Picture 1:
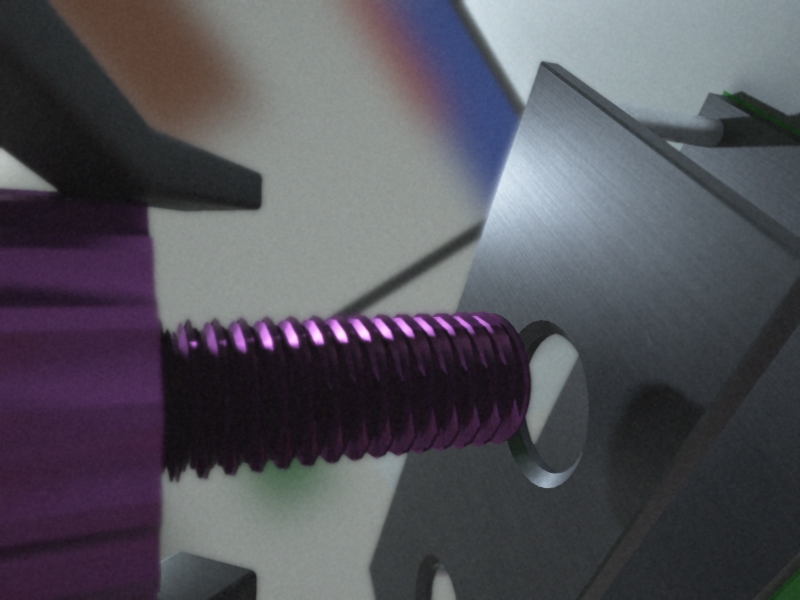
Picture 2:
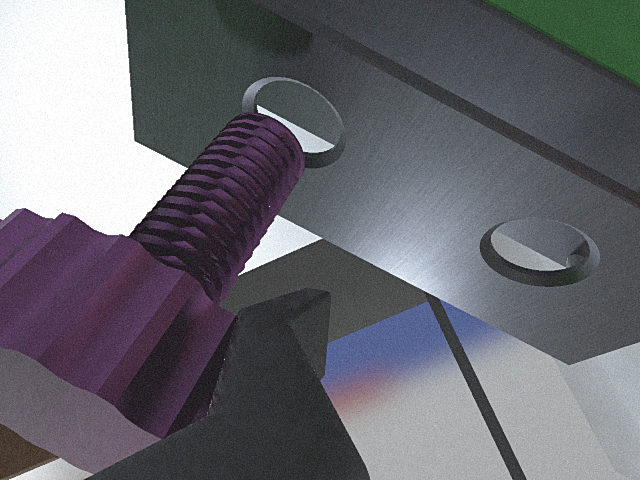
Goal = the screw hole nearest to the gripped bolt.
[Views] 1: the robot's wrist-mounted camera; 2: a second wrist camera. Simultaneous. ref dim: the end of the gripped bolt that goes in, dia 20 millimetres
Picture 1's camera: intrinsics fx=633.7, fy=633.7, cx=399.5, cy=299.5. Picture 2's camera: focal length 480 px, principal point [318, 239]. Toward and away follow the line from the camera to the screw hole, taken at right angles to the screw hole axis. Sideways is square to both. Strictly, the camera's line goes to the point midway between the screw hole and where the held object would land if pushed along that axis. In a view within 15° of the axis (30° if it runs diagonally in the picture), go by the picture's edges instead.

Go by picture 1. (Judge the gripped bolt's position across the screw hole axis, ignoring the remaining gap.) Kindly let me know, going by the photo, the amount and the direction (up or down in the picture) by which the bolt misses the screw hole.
Up, 4 mm
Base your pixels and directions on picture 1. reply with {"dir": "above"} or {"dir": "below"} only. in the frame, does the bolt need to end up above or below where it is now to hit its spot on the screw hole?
{"dir": "below"}
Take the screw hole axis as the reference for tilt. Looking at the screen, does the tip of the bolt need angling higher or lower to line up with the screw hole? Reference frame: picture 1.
Lower
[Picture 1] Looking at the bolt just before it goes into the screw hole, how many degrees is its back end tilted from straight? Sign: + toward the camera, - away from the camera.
+6.9°
